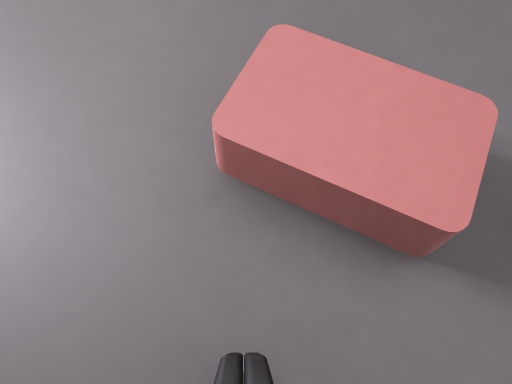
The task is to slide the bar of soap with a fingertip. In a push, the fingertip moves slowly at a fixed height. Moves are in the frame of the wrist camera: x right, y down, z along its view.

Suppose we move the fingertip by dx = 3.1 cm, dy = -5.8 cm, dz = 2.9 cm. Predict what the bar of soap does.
It slides along with almost no turn.

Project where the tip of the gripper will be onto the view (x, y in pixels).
[333, 166]

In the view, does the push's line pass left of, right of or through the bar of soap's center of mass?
Through it
